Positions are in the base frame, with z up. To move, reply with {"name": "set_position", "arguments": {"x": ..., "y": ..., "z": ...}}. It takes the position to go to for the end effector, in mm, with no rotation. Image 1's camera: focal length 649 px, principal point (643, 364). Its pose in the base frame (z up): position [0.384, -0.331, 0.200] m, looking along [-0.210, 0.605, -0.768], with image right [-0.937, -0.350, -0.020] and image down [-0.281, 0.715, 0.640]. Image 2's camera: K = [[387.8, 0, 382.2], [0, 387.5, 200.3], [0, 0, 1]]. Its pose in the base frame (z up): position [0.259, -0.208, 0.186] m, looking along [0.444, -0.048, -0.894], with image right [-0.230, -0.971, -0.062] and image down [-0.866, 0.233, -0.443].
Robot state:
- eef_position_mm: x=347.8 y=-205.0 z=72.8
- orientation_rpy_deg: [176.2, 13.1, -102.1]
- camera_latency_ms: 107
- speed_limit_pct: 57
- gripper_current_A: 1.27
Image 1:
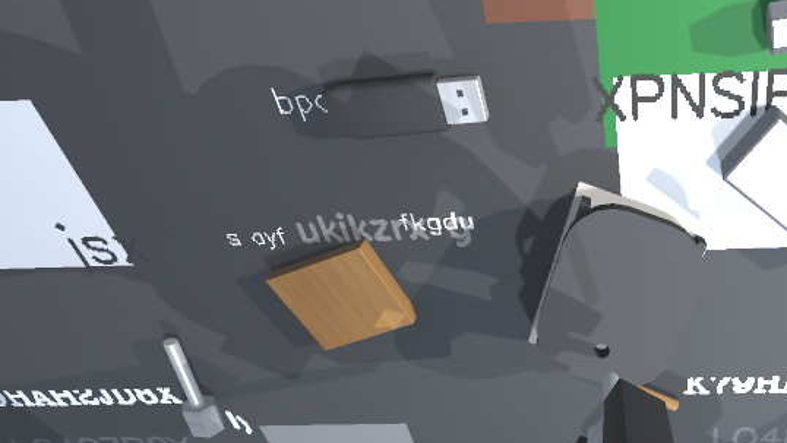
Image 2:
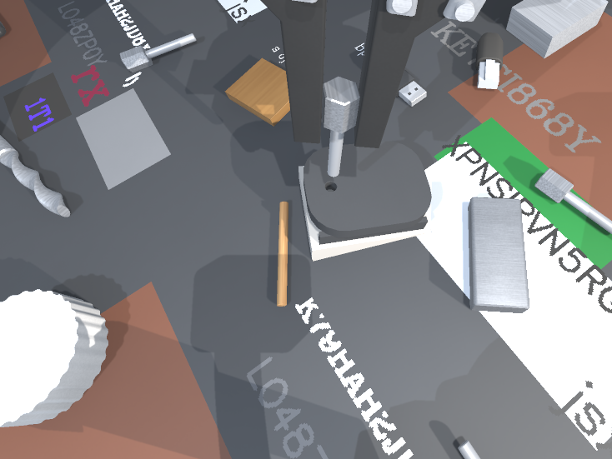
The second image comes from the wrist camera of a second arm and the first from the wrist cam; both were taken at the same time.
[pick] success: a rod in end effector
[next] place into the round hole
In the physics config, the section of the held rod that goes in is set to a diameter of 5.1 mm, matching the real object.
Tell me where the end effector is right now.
x=347.8 y=-205.0 z=72.8
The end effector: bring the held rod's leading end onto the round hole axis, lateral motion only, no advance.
{"name": "set_position", "arguments": {"x": 351.1, "y": -205.4, "z": 72.7}}
